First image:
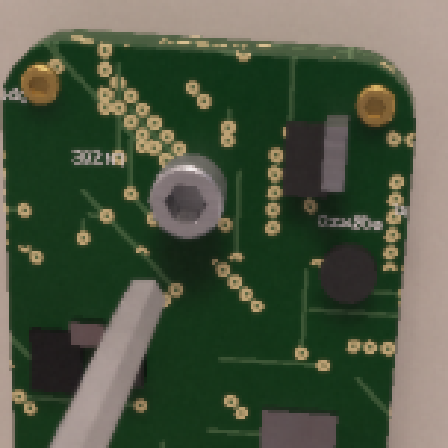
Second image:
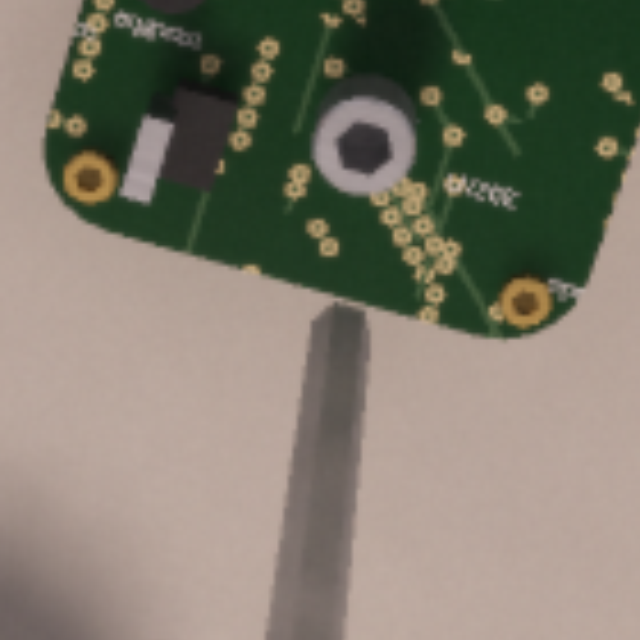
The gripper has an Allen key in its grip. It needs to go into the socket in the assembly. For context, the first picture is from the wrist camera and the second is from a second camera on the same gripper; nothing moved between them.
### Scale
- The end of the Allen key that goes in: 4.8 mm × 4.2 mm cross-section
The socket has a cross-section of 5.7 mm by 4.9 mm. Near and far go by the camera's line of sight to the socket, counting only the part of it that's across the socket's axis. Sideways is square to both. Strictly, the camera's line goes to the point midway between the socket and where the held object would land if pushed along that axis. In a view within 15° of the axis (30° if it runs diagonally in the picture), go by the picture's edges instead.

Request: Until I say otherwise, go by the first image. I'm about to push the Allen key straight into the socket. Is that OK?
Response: Yes. It's lined up and straight, so push it straight in.
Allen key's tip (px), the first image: x=144, y=297
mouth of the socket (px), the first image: x=185, y=203
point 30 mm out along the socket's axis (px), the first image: x=153, y=276
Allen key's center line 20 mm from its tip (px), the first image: x=114, y=365
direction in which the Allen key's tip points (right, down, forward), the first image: [0.06, -0.46, 0.88]
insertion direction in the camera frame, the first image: [0.06, -0.46, 0.88]
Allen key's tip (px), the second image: x=341, y=327
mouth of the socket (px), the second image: x=364, y=148
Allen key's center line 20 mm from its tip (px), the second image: x=326, y=457
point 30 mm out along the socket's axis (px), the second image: x=347, y=286
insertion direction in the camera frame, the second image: [-0.03, -0.21, 0.98]
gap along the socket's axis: 37.4 mm
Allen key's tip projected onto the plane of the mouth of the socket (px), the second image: x=362, y=148
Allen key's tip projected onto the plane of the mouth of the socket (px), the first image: x=186, y=203
